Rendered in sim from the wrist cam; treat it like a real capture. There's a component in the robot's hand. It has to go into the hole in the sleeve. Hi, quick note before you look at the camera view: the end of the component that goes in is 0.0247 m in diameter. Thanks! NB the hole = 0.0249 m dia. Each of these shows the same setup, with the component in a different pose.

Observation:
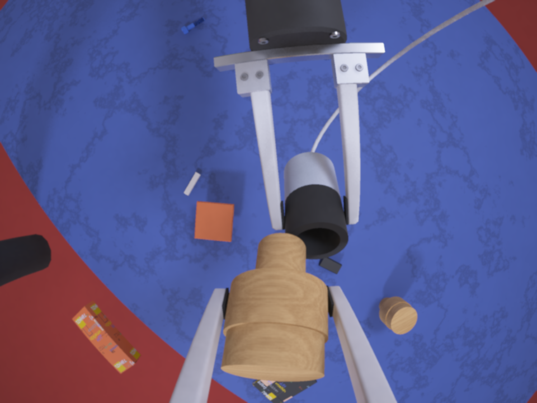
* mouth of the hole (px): (317, 242)
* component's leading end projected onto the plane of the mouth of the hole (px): (282, 242)
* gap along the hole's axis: 2.6 mm

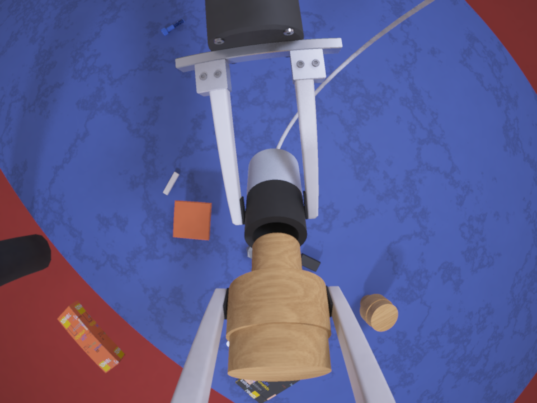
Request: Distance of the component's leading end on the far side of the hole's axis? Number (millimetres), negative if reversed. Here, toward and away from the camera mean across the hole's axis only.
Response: 0.0
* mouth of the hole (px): (275, 236)
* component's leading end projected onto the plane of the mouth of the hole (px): (275, 236)
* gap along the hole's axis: 6.3 mm

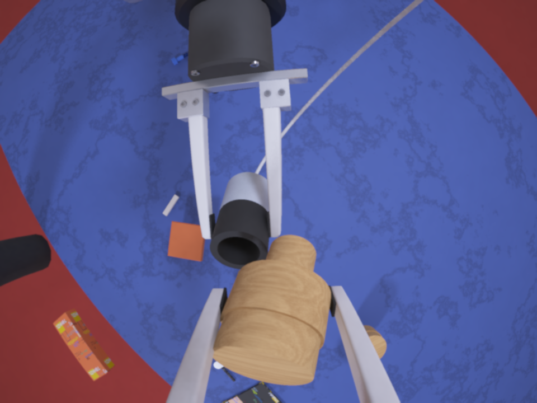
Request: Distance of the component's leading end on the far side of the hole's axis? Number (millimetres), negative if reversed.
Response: -12.2
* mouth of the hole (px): (238, 251)
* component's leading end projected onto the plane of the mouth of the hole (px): (293, 242)
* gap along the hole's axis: 5.9 mm

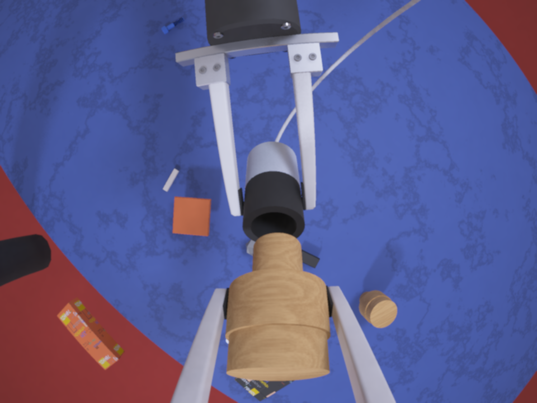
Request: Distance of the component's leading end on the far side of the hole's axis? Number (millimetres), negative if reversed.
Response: 1.8
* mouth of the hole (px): (273, 227)
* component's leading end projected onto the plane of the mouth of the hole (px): (276, 229)
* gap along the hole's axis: 11.2 mm

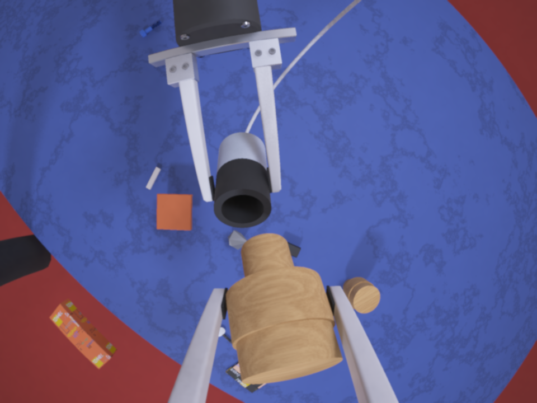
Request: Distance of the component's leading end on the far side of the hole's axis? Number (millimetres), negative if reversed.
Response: -0.4
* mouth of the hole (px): (242, 209)
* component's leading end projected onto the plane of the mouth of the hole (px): (261, 208)
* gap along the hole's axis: 27.1 mm

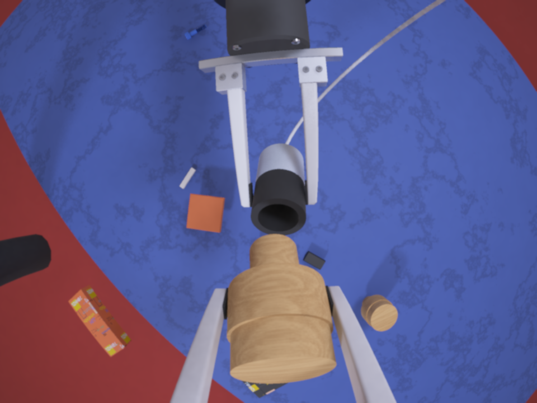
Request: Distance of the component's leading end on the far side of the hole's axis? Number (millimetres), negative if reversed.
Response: -6.0
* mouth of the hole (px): (278, 218)
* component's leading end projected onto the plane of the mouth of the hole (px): (275, 211)
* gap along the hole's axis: 27.2 mm
